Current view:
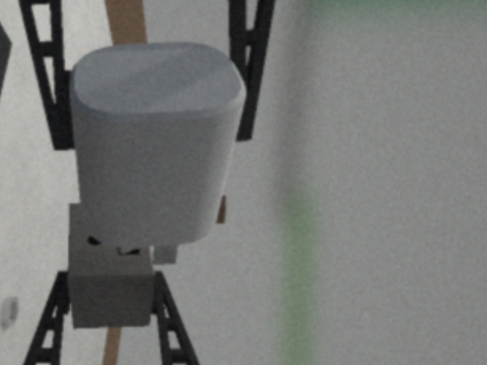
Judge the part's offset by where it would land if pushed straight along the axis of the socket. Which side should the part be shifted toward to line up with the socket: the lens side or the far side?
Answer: the far side
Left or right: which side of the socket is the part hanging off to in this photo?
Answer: right
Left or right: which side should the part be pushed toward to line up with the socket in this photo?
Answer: left
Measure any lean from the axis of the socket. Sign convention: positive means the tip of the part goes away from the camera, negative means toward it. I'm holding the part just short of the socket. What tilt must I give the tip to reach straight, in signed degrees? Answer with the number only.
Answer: -3.5
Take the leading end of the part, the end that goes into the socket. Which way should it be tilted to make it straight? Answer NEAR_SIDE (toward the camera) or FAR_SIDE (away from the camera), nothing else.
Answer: NEAR_SIDE
